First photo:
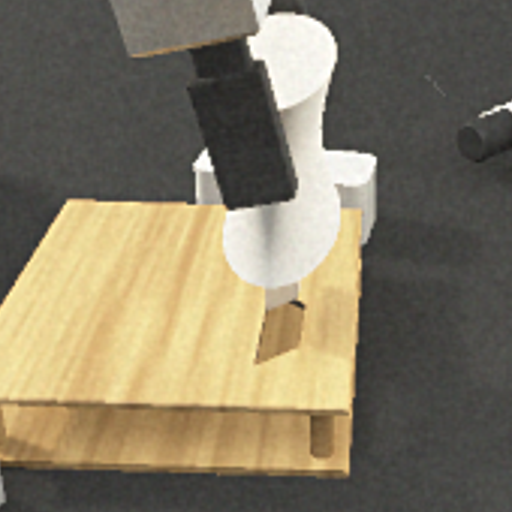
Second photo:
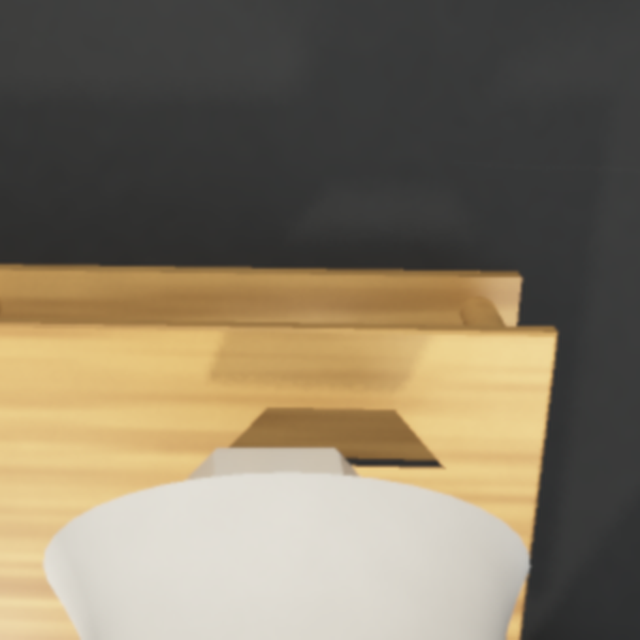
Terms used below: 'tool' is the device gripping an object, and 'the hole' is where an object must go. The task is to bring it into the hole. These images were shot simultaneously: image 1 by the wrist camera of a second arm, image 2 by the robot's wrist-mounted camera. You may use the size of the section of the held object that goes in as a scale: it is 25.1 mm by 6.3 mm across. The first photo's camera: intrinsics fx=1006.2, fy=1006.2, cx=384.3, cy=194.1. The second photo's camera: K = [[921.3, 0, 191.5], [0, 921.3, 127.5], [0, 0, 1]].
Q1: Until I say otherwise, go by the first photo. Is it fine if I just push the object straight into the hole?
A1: No. Tilt the object's rear end 2 deg right, pivoting on its tip. Shift the object 1 mm left and 7 mm to the near side. Then slide it straight in.
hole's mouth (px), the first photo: (282, 324)
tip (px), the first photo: (286, 279)
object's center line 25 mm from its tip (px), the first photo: (280, 178)
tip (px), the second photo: (275, 468)
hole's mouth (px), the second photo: (329, 437)
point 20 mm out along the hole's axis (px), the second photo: (347, 550)
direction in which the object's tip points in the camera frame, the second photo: [0.01, -0.33, 0.94]
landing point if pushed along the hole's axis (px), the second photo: (273, 434)
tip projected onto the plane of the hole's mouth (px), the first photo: (287, 305)
